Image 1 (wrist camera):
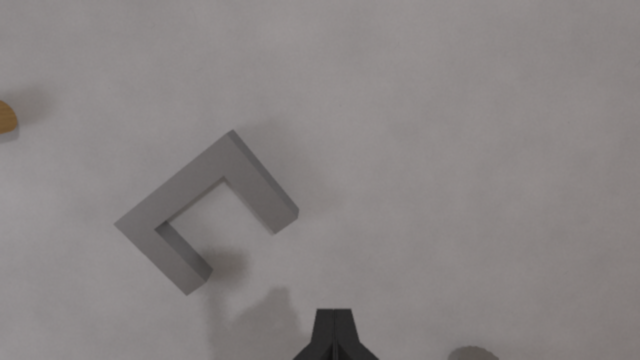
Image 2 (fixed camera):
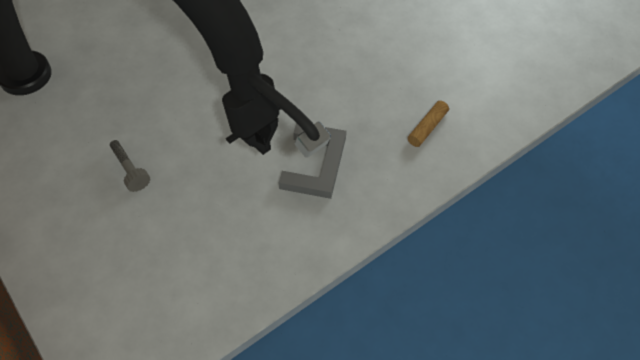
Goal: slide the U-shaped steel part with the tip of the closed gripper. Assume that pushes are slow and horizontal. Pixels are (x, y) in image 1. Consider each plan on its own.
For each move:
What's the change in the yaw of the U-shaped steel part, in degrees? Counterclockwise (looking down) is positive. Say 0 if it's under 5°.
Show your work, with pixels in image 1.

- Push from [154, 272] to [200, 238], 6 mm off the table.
Center of mass: [200, 207]
Looking along the push, its line passes 21 mm right of the center of mass.
Pushing on the right turns it counterclockwise.
Answer: 14

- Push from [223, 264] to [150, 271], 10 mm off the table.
Center of mass: [200, 207]
Looking along the push, its line passes 53 mm left of the center of mass.
Pushing on the left turns it clockwise.
Answer: -36
